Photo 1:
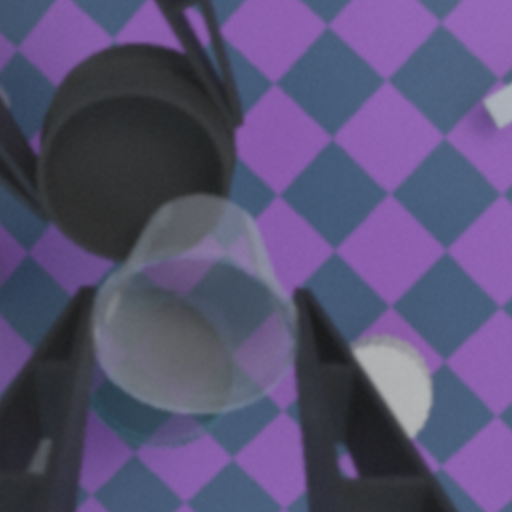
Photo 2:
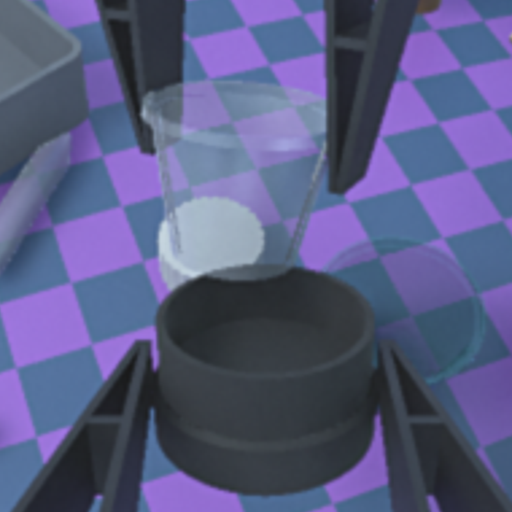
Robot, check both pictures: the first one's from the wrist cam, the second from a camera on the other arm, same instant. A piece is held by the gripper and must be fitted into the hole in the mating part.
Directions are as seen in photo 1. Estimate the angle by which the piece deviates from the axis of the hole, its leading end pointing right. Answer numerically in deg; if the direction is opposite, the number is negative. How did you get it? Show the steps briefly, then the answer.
Leading end at [202, 245]
20 mm back along its center line: [196, 310]
If it were straight, that would be at [202, 302]
The difference has a component of 5.1 px left
At about 5.65 px/mm, that's 5.1 / 5.65 = 0.9 mm
Its back end leans asin(0.9 / 20) = 3° that way, so its leading end points right
Answer: 3
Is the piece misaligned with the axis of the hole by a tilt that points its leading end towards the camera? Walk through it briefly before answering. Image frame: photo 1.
If it were straight, the piece would be seen about 30° from end-on
It's seen about 35° from end-on
Its back end leans 35 - 30 = 5° away from the camera, so its leading end points towards the camera
Answer: yes
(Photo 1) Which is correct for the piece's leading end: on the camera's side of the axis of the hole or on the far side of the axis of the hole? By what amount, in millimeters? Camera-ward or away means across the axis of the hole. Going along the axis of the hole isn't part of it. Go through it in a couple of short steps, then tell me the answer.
Photo 1: leading end at [202, 245], hole at [133, 180]
Photo 2: leading end at [234, 252], hole at [265, 315]
Let g be the gap along the axis, d the offset away from photo 1's camera, and s the offset to the right in photo 1
s ≈ 14.1 mm
In photo 1 it looks 10.6 mm out along the axis: 0.44 g + 0.89 d - 0.08 s = 10.6
In photo 2 it looks 11.6 mm out along the axis: 0.86 g + 0.44 d + 0.28 s = 11.6
Solving: g = 2.9 mm, d = 11.8 mm
Answer: far side, 11.8 mm
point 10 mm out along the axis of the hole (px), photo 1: [129, 204]
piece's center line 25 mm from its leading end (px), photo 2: [245, 122]
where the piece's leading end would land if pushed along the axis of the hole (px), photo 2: [234, 267]
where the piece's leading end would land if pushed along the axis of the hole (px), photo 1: [202, 237]
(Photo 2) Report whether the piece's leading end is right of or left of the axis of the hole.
left
